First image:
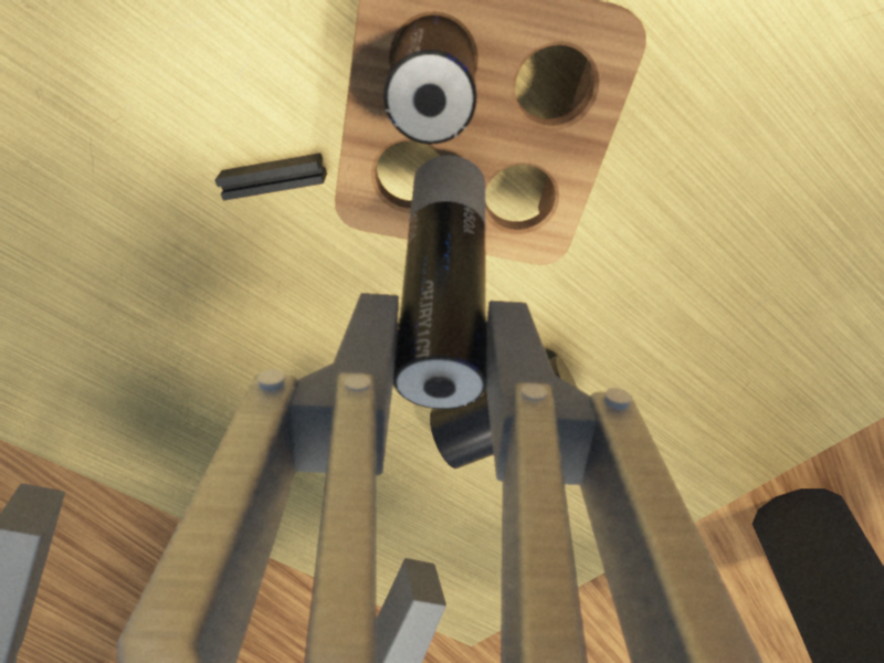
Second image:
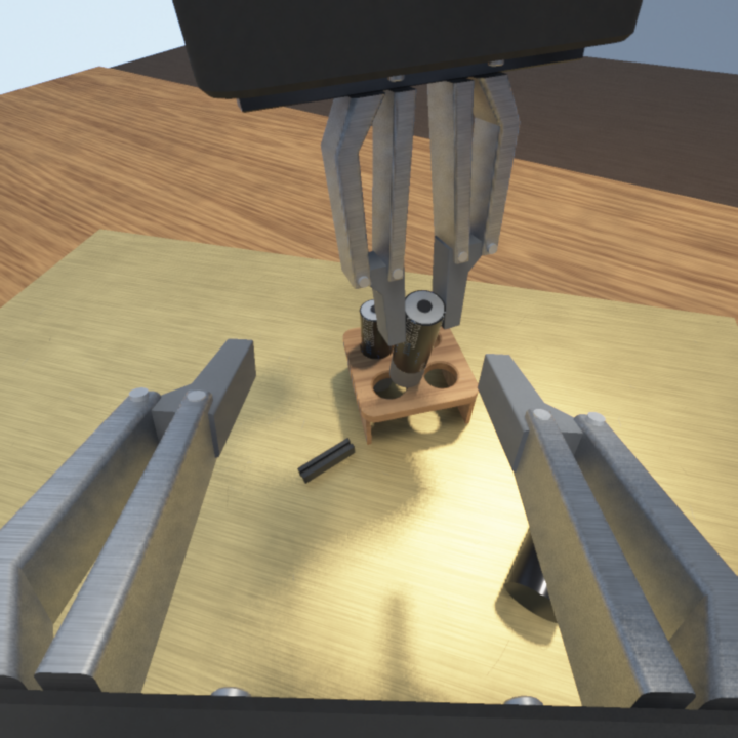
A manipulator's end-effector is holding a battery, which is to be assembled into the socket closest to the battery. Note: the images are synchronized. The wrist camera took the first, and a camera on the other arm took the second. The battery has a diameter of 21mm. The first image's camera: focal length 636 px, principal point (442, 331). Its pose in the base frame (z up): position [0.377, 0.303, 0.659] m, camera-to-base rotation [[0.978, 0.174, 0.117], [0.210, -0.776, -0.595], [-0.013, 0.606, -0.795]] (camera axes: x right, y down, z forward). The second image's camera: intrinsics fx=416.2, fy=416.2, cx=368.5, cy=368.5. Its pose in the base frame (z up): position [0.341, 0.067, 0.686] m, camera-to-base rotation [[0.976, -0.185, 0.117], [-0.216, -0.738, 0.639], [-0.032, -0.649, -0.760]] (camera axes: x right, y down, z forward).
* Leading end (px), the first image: (449, 184)
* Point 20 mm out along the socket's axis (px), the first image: (406, 207)
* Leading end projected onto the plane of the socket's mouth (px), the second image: (405, 378)
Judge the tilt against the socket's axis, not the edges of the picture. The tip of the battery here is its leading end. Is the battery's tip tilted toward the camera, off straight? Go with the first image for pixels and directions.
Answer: Yes.
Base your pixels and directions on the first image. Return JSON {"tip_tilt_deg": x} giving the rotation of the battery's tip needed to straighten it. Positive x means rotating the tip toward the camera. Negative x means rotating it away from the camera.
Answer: {"tip_tilt_deg": -14}
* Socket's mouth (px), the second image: (389, 384)
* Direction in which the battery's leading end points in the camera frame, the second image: [-0.05, 0.46, 0.89]
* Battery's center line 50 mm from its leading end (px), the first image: (442, 316)
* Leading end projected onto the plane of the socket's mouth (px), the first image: (449, 177)
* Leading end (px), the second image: (405, 372)
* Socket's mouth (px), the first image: (410, 177)
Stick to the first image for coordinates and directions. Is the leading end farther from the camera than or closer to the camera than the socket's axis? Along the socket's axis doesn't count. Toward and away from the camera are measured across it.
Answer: Closer
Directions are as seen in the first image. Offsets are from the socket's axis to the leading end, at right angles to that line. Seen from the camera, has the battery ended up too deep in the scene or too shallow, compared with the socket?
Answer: Too shallow
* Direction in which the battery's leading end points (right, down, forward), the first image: [0.04, -0.78, 0.63]
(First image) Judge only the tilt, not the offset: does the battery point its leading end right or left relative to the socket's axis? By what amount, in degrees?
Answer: 0°
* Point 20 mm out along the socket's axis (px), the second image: (389, 363)
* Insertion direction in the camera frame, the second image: [0.03, 0.65, 0.76]
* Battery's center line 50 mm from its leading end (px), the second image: (418, 329)
